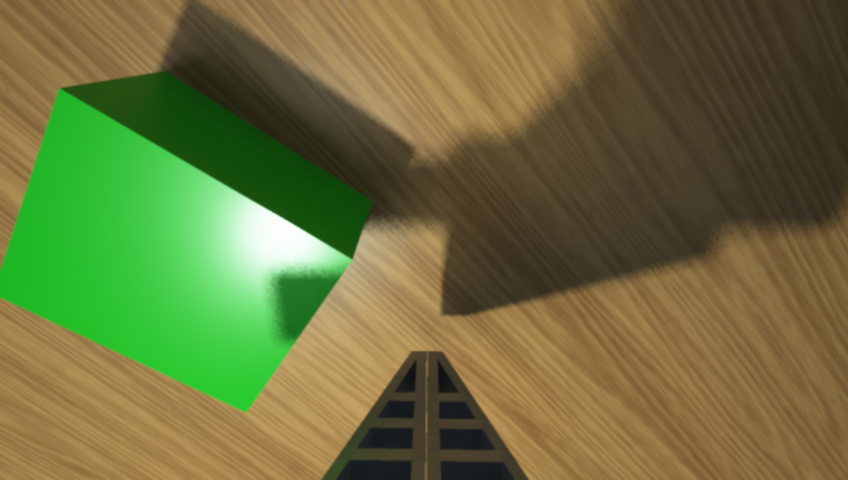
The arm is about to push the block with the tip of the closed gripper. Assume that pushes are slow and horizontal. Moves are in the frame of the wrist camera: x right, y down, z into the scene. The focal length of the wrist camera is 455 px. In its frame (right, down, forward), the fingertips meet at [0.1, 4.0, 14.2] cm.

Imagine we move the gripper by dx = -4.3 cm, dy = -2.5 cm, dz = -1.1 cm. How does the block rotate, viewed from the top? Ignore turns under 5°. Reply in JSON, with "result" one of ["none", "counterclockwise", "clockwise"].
{"result": "none"}
